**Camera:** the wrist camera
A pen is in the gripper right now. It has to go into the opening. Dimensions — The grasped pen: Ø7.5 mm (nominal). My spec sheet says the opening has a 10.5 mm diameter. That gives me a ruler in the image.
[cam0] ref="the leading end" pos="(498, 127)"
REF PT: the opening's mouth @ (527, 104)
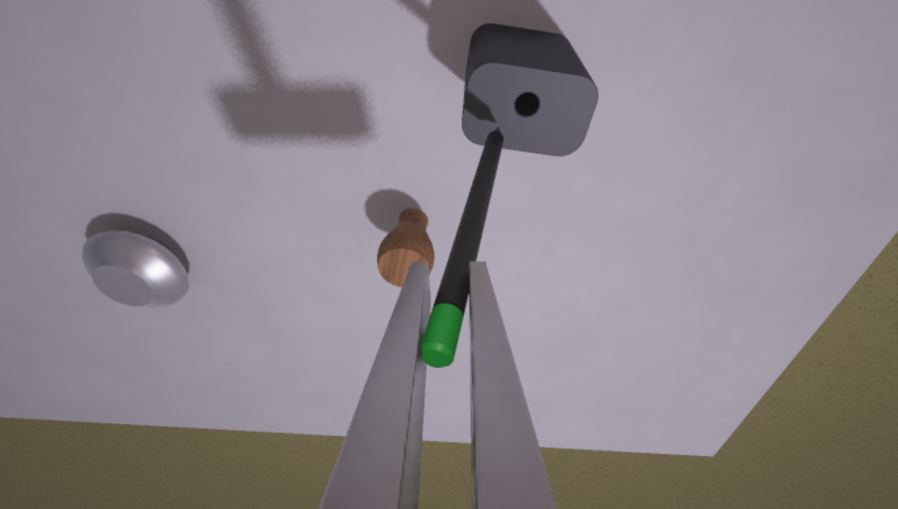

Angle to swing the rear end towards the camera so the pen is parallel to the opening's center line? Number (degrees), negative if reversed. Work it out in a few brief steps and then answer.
Leading end at (498, 127)
50 mm back along its center line: (485, 174)
If it were straight, that would be at (502, 183)
The difference has a component of 11.2 px closer to the camera
At about 2.4 px/mm, that's 11.2 / 2.4 = 4.7 mm
Its rear end leans asin(4.7 / 50) = 5° that way, so its leading end points farther from the camera
=> -5

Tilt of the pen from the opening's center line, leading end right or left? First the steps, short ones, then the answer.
Leading end at (498, 127)
50 mm back along its center line: (485, 174)
If it were straight, that would be at (502, 183)
The difference has a component of 15.2 px left
At about 2.74 px/mm, that's 15.2 / 2.74 = 5.5 mm
Its rear end leans asin(5.5 / 50) = 6° that way, so its leading end points right
=> right

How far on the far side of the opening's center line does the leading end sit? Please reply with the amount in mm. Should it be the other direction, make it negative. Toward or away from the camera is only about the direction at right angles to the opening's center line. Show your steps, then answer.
Leading end at (498, 127), opening at (527, 104)
Gap along the axis ≈ 4.1 mm
Pushed straight in, it lands at (498, 124)
Its miss has a component of 13.1 px farther from the camera
Scale that way ≈ 2.11 px/mm
Offset = 13.1 / 2.11 = 6.2 mm
=> 6.2
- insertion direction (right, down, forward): [0.06, -0.64, 0.77]
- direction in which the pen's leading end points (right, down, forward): [0.18, -0.57, 0.80]
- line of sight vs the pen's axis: 20 degrees
